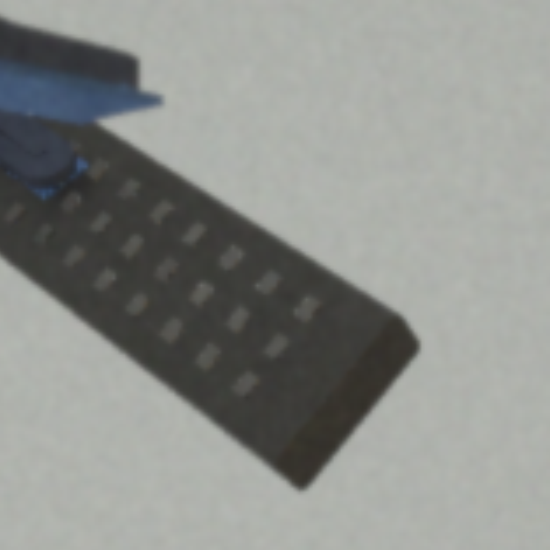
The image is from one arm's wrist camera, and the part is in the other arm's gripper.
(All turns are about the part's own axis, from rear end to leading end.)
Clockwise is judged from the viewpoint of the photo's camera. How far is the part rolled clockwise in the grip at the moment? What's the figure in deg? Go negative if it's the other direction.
-18

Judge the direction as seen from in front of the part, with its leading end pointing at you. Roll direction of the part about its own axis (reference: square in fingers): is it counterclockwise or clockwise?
counterclockwise

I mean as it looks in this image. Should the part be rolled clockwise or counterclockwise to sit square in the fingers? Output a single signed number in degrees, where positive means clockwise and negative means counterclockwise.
18
